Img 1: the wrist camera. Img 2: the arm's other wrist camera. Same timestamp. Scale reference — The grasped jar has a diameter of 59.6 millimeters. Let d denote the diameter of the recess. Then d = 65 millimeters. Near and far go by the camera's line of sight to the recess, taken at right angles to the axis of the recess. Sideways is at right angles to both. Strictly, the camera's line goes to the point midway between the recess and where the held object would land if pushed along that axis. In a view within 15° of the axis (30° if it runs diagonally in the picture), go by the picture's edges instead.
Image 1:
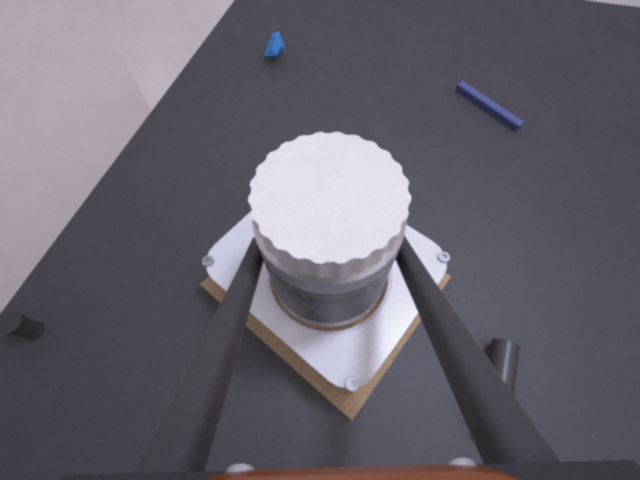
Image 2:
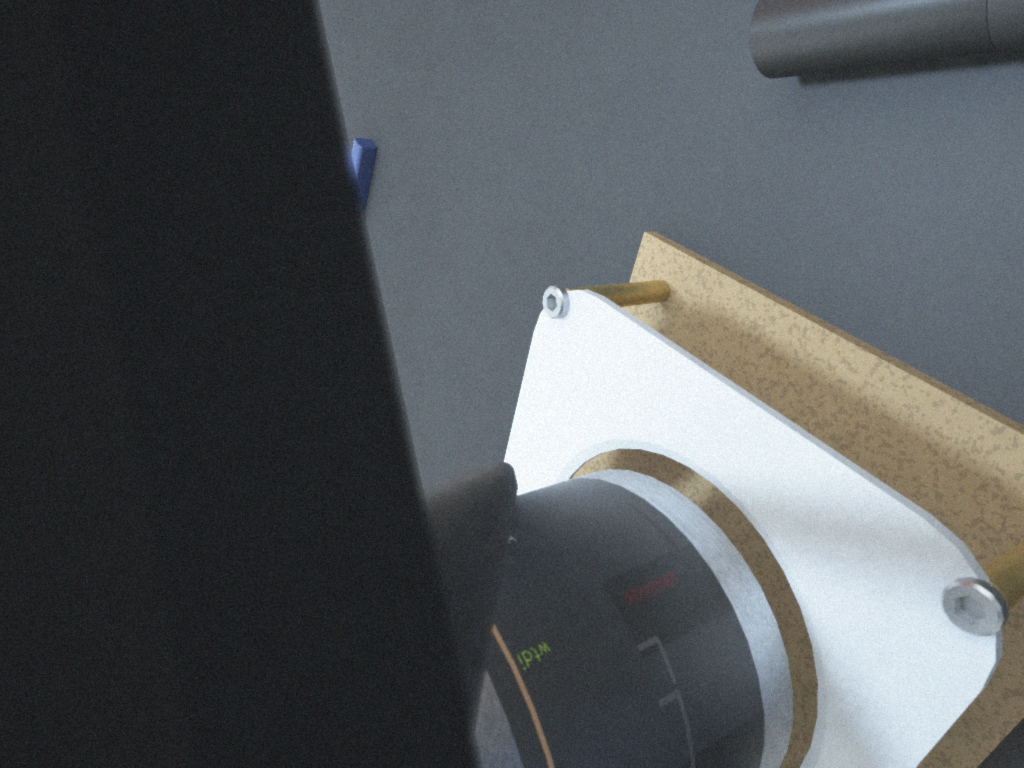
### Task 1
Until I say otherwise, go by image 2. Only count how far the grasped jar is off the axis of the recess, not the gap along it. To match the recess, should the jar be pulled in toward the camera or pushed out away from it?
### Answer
Pushed out

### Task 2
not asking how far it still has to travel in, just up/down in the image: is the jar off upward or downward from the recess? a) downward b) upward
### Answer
a

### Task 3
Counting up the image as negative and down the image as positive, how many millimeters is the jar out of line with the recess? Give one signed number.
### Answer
+1 mm

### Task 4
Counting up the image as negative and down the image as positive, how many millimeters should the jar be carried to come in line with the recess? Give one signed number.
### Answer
-1 mm
